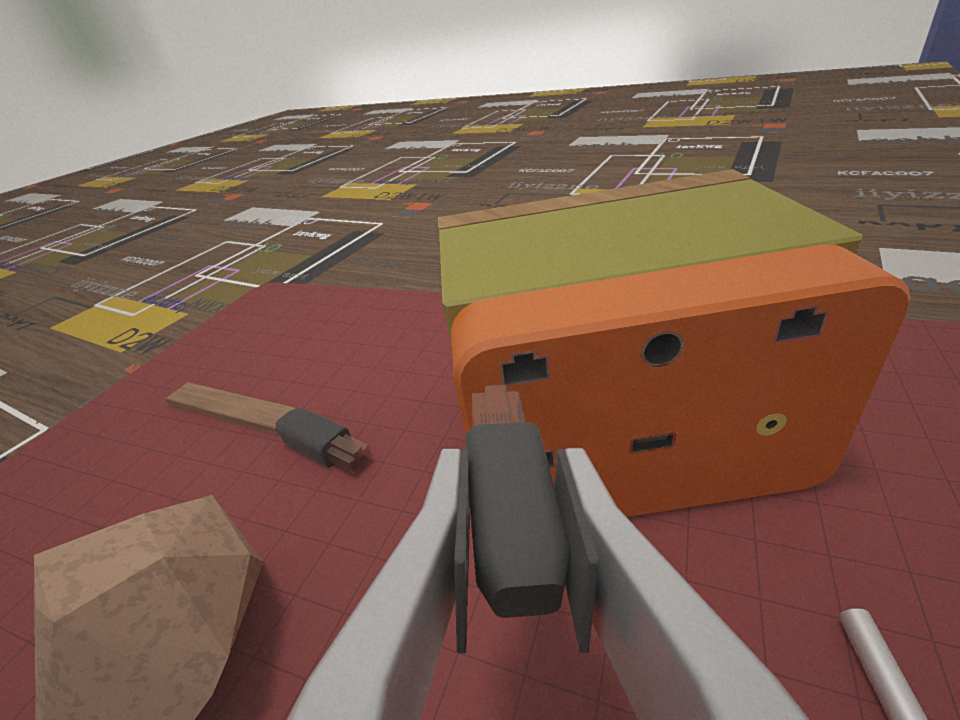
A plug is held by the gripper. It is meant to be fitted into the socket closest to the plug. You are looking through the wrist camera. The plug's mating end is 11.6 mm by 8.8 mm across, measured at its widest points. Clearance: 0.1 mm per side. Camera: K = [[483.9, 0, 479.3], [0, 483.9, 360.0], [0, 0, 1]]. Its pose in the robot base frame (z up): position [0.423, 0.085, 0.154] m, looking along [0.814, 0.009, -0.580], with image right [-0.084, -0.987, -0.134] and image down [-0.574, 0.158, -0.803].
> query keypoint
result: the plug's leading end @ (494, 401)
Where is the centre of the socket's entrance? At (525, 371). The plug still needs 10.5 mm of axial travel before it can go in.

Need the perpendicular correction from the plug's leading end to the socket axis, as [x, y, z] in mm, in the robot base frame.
[0.0, -9.5, 0.1]
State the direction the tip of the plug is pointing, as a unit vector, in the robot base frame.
[1.00, 0.00, 0.00]
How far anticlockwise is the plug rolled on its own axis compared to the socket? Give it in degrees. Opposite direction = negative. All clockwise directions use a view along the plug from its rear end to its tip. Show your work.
Across its tip, its midline runs from (471, 403) to (517, 400)
Matched to the socket, that would run from (472, 405) to (517, 398)
So it's rolled about 8° clockwise
Answer: -8
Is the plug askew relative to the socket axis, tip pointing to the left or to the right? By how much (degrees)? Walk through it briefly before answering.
Tip at (494, 401)
50 mm back along its center line: (527, 592)
If it were straight, that would be at (527, 592)
The difference has a component of 0.0 px to the right
At about 5.92 px/mm, that's 0.0 / 5.92 = 0.0 mm
Its rear end leans asin(0.0 / 50) = 0° that way
Answer: 0°
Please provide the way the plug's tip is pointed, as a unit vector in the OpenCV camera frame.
[-0.08, -0.57, 0.81]
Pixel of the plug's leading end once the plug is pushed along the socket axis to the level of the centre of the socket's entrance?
(490, 376)
